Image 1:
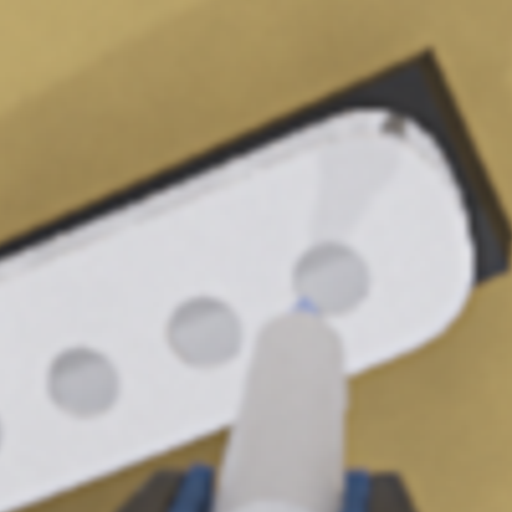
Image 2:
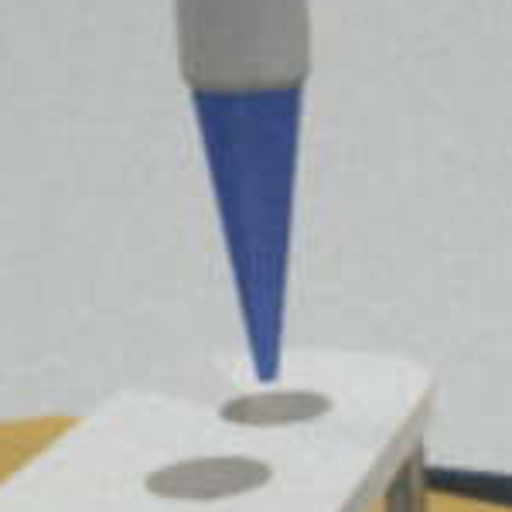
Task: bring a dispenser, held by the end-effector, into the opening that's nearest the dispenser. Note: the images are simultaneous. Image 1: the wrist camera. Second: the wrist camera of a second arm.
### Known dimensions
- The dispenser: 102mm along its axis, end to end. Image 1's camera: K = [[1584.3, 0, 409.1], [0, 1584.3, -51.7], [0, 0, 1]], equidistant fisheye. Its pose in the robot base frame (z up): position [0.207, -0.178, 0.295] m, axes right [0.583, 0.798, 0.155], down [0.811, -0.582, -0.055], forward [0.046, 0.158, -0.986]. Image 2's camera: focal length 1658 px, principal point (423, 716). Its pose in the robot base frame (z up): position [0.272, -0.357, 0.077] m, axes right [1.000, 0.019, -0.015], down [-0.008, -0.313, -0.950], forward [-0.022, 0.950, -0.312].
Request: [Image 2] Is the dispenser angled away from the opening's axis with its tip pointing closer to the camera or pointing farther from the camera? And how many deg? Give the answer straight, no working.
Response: Closer, 1 degree
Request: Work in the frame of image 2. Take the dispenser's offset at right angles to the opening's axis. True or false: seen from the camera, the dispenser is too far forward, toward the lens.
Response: True
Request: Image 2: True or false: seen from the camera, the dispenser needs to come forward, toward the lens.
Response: False
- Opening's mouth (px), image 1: (330, 280)
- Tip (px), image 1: (304, 303)
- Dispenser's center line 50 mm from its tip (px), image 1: (292, 401)
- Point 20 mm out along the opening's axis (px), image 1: (324, 311)
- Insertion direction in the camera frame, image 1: [0.00, -0.01, 1.00]
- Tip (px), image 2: (267, 379)
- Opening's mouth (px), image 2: (276, 407)
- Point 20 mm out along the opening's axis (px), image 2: (257, 214)
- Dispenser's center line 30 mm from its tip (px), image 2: (245, 66)
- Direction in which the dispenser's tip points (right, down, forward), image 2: [0.03, 0.90, 0.44]
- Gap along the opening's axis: 4.4 mm
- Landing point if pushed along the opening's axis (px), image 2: (271, 421)
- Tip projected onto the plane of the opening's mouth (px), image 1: (306, 297)
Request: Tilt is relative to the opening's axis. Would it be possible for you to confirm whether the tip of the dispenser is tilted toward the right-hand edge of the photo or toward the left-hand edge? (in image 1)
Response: It is tilted toward the left-hand edge.
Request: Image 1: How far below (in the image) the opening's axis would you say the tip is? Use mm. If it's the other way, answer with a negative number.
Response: 2.7
